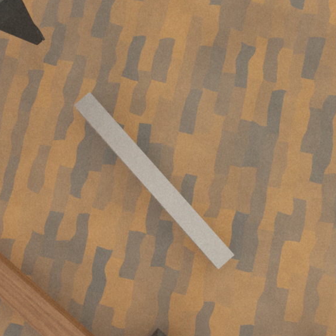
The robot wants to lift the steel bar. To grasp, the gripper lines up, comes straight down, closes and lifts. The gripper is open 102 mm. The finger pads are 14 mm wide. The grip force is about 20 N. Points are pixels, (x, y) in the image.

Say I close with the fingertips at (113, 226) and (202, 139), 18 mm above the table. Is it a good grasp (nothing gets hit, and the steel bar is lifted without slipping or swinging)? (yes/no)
yes
